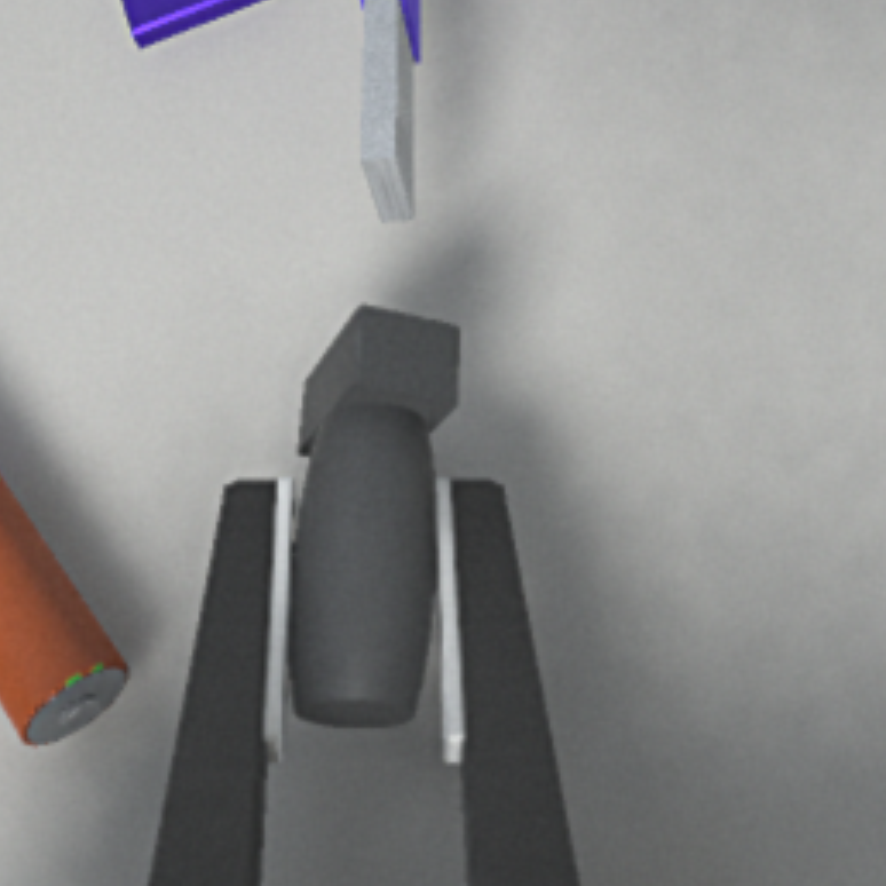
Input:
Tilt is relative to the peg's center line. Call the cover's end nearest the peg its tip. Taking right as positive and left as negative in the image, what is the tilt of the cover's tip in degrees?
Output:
3°
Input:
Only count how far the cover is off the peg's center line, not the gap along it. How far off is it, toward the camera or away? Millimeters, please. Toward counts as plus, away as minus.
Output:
-4.8 mm
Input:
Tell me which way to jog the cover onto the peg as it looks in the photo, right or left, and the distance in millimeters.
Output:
Right, 0.8 millimeters
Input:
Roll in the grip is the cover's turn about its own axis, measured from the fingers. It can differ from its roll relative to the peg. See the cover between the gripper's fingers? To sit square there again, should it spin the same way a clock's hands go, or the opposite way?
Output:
It should spin the opposite way to a clock's hands, by 19°.
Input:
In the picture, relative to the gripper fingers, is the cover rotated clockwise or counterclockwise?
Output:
It's rotated clockwise.
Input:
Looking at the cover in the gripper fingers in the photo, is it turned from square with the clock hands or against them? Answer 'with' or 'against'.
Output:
with
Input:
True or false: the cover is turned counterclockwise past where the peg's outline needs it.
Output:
False
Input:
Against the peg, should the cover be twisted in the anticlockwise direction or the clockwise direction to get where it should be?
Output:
anticlockwise
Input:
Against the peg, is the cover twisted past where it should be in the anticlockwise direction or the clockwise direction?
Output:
clockwise
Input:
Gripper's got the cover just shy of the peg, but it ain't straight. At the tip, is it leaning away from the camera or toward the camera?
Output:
Away
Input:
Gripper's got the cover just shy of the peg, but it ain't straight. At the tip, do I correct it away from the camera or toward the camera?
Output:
Toward
